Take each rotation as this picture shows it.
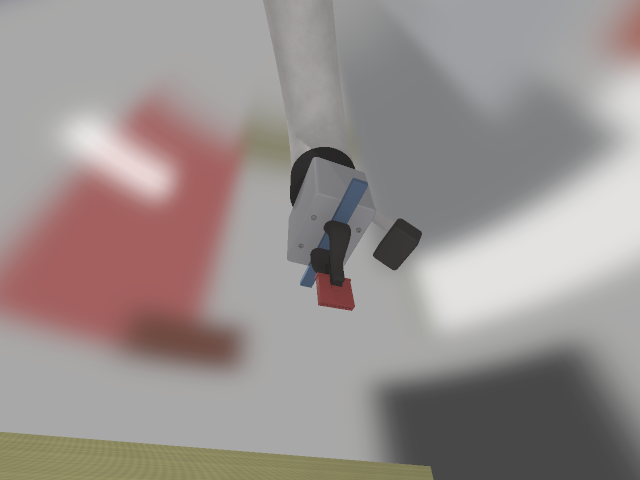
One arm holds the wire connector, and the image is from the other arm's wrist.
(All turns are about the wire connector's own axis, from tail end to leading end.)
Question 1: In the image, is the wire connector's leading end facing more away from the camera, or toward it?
Toward
